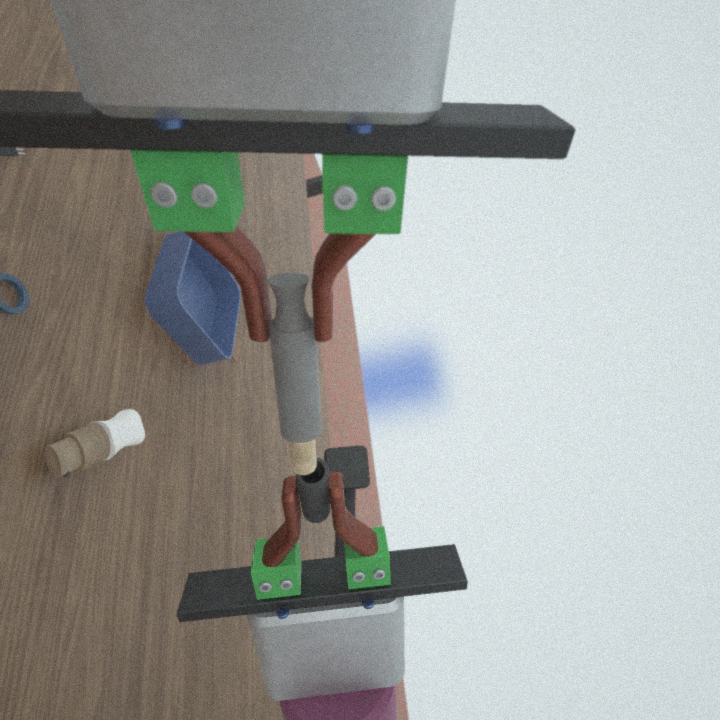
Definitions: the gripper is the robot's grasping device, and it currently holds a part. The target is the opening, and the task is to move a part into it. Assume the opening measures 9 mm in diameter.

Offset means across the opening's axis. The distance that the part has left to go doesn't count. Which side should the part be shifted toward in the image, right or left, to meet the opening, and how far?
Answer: Right, 3 mm
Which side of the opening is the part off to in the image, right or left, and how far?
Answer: Left, 3 mm
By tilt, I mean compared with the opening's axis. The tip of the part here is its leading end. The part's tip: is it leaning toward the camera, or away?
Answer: toward
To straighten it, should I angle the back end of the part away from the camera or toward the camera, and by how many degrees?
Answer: Toward the camera, 20 degrees
